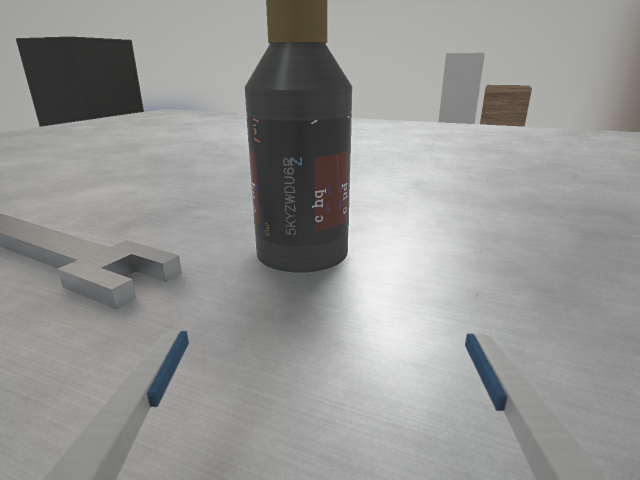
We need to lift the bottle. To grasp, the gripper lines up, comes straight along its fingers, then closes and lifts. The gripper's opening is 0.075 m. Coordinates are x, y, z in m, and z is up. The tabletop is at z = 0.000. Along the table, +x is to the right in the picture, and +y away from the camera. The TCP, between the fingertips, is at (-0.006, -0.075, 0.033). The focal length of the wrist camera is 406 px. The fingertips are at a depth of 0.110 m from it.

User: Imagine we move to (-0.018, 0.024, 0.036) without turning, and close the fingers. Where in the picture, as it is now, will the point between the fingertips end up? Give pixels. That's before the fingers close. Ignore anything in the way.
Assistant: (299, 207)

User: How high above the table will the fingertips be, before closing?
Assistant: 0.036 m

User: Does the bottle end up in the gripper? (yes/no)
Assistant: no

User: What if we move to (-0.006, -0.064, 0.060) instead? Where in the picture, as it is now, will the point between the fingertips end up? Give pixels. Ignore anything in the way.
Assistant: (325, 231)

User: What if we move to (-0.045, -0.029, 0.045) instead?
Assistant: (218, 230)

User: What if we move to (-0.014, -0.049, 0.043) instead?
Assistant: (301, 262)

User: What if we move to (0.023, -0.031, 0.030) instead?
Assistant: (403, 270)

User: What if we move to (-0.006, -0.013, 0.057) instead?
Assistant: (324, 186)

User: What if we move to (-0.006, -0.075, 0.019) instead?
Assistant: (325, 376)
